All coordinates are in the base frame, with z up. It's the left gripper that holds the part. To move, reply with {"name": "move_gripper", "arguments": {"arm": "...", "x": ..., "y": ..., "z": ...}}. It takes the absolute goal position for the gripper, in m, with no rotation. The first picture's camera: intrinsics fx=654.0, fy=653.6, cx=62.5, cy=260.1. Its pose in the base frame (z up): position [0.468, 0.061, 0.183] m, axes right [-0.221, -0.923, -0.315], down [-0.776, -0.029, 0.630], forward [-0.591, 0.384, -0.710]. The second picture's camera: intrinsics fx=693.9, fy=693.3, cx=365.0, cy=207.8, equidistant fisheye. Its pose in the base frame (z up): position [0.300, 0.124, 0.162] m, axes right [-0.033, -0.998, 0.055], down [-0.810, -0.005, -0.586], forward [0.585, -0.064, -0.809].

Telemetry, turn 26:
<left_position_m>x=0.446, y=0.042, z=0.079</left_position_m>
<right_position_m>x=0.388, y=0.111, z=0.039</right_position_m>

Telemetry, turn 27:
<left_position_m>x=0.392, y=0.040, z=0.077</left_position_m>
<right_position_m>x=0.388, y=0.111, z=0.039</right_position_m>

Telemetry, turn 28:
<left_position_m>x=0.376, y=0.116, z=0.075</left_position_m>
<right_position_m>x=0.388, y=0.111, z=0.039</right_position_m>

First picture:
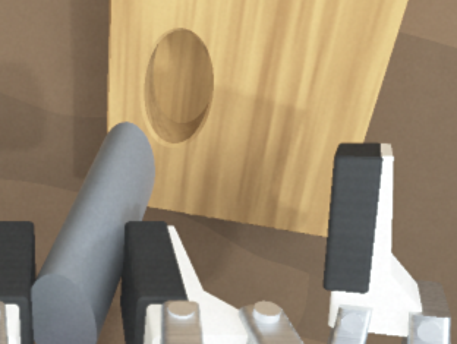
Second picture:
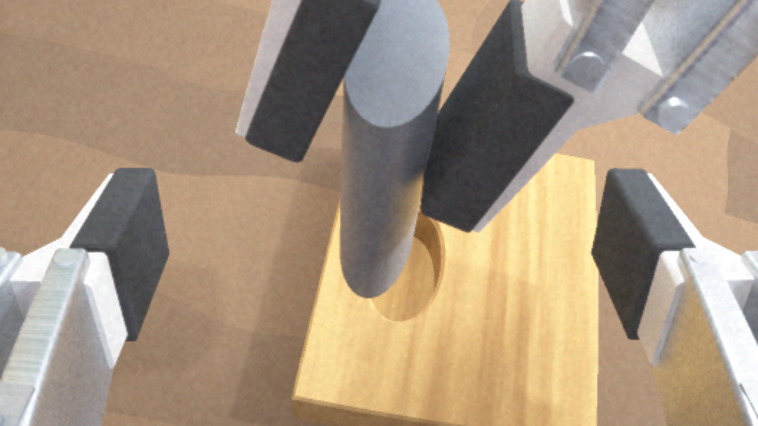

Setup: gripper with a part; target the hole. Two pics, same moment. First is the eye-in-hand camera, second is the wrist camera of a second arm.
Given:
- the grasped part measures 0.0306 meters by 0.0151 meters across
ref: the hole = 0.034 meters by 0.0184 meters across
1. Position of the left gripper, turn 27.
x=0.392, y=0.040, z=0.077
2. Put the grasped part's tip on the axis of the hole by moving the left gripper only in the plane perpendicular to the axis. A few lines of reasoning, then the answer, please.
Now at x=0.376, y=0.116, z=0.075
Move by x=0.009, y=-0.009, z=0.000
x: 0.376 + 0.009 = 0.385
y: 0.116 - 0.009 = 0.107
z: 0.075 + 0.000 = 0.075
Final answer: {"name": "move_gripper", "arguments": {"arm": "left", "x": 0.385, "y": 0.107, "z": 0.075}}
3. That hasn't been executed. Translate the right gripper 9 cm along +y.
{"name": "move_gripper", "arguments": {"arm": "right", "x": 0.388, "y": 0.201, "z": 0.039}}
